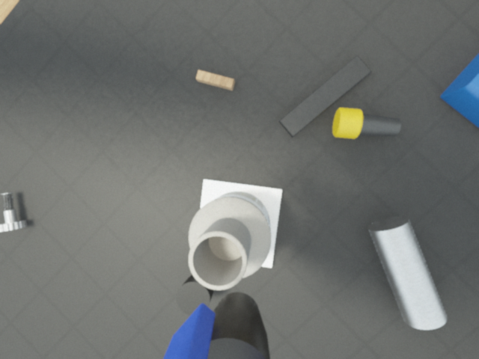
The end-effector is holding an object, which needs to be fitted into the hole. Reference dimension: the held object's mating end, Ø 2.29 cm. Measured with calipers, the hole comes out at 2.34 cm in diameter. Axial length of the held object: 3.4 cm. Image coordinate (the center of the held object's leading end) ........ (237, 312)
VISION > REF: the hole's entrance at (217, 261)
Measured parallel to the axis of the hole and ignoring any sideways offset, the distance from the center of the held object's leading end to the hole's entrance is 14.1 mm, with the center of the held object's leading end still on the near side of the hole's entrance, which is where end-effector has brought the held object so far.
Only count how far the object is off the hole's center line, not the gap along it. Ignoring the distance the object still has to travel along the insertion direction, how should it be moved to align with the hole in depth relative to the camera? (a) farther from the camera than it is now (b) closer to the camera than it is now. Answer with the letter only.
b
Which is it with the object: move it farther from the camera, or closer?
Move it closer to the camera, 11 mm.
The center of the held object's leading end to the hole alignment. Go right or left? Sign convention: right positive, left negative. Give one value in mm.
-16
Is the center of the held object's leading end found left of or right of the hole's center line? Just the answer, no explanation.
right
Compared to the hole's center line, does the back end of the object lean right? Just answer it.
yes
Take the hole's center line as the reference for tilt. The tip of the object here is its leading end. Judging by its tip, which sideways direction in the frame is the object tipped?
Left
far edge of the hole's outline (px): (209, 284)
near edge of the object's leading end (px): (244, 293)
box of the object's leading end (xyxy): [216, 292, 259, 333]
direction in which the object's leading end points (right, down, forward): [0.07, -0.04, 1.00]
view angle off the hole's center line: 22°
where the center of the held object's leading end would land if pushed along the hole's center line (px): (241, 295)
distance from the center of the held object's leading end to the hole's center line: 19 mm
